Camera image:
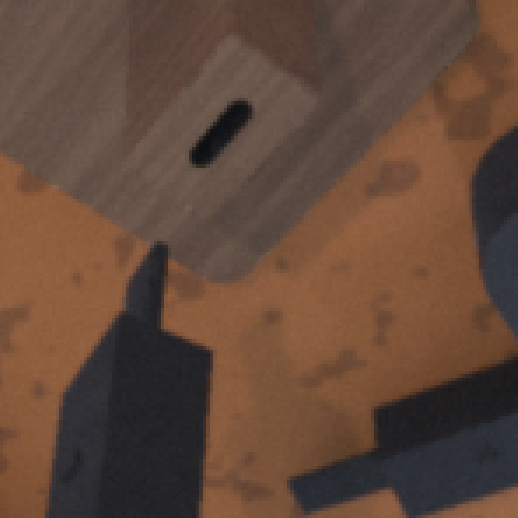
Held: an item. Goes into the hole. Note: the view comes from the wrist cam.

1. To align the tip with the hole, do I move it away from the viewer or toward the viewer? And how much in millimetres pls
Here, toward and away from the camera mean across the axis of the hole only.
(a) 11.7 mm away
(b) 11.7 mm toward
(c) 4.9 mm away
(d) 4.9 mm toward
b
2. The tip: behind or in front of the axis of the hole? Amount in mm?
Behind, 11.7 mm
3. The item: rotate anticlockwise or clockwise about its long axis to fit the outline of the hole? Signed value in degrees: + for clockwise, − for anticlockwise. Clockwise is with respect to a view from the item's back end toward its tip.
+10
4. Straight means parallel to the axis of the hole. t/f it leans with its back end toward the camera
false
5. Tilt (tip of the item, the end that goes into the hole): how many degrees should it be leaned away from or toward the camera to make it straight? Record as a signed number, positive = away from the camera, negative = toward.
5°
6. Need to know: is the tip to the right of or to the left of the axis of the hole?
Left
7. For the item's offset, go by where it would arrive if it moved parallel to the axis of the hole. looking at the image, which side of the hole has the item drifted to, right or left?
left
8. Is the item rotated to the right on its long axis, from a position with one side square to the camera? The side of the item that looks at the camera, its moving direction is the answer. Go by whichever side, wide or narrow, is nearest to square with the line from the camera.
Yes
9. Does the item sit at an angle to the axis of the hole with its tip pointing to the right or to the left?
Right
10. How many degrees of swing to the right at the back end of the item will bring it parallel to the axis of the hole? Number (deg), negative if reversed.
+4
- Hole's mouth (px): [220, 134]
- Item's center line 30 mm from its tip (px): [123, 490]
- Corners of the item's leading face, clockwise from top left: [156, 238], [172, 245], [139, 293], [124, 287]
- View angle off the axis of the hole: 35 degrees
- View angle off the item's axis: 44 degrees
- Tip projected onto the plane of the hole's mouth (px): [148, 232]
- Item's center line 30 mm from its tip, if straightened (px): [144, 470]
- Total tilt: 7 degrees
